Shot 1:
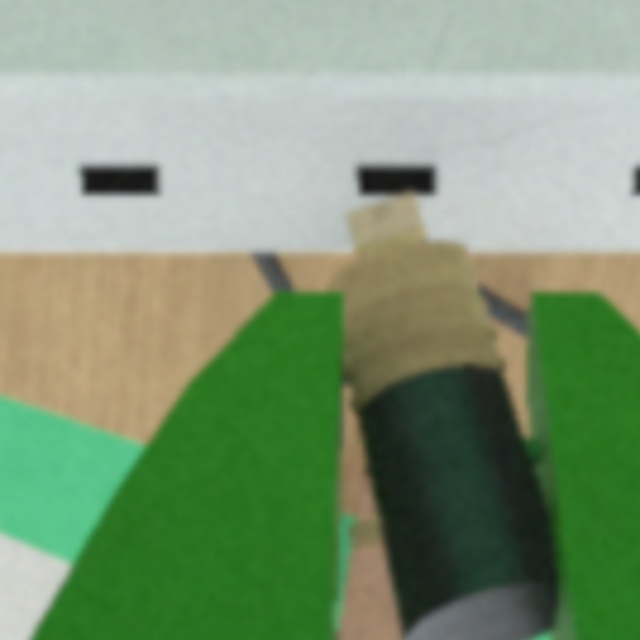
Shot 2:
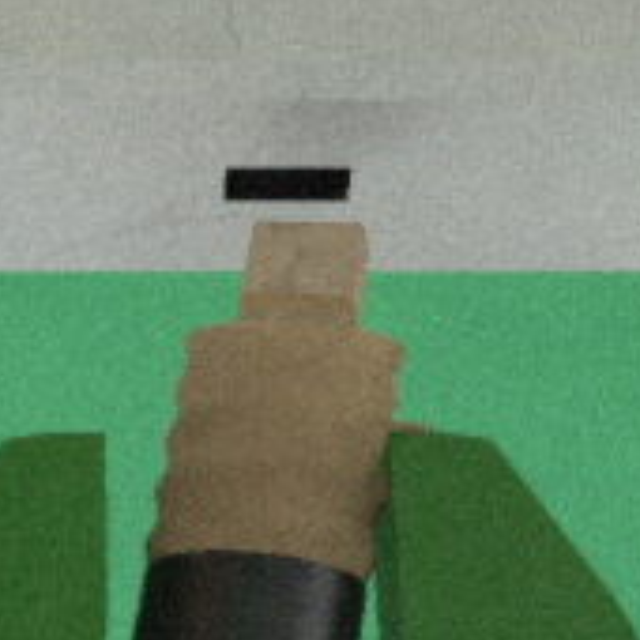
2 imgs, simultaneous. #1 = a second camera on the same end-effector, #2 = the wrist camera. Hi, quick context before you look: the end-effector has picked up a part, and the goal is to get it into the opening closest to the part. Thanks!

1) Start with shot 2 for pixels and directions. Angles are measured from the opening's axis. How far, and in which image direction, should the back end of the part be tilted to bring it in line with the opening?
10° to the right
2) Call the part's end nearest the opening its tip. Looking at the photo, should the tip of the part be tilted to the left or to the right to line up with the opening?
To the left.
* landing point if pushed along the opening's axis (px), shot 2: [309, 179]
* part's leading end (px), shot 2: [312, 234]
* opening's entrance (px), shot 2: [287, 184]
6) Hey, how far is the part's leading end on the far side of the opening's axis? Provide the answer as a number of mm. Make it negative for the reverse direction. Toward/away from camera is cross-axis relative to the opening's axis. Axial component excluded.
-0.4
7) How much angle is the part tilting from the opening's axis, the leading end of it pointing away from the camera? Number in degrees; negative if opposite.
1
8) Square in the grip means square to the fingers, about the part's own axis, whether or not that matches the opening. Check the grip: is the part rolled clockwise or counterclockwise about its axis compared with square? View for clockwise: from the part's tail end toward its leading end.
counterclockwise
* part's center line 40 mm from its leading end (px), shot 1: [482, 594]
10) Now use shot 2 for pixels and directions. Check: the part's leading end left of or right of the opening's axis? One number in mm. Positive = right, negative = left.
1.3
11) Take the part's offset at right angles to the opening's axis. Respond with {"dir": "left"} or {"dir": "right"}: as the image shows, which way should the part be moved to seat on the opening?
{"dir": "left"}
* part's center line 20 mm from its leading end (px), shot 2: [262, 538]
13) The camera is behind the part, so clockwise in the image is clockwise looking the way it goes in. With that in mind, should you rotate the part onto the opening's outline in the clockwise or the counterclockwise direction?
Rotate it in the clockwise direction.
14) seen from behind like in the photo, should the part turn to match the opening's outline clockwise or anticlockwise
clockwise
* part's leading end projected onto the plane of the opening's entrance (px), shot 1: [382, 184]
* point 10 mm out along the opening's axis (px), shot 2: [292, 329]
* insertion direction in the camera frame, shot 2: [0.00, -0.85, 0.53]
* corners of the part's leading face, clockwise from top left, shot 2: [254, 220], [364, 222], [370, 248], [261, 246]
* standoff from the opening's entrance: 3.9 mm
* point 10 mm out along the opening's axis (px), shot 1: [397, 253]
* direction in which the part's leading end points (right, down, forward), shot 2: [0.17, -0.83, 0.53]
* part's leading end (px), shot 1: [382, 211]
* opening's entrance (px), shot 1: [396, 180]
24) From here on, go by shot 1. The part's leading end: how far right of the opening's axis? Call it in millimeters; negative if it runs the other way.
-1.3
